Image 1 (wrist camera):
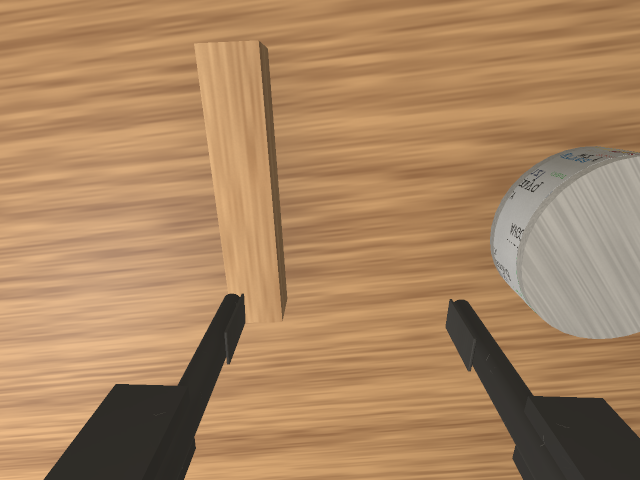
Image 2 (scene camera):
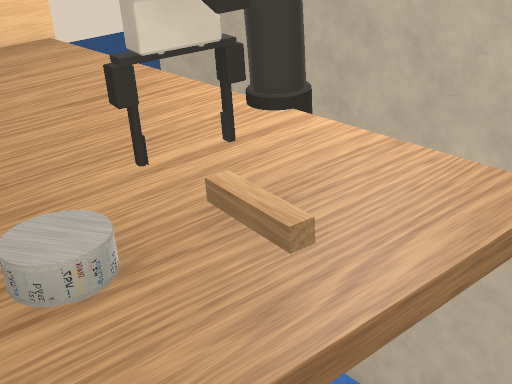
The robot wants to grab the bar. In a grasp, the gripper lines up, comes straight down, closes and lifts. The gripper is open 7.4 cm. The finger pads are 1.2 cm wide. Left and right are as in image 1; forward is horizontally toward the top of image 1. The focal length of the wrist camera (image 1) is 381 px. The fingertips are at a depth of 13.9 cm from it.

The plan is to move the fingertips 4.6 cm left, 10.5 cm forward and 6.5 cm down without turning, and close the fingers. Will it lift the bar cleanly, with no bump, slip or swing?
No.

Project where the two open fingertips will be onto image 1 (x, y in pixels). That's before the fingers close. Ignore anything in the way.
(153, 20) and (323, 23)
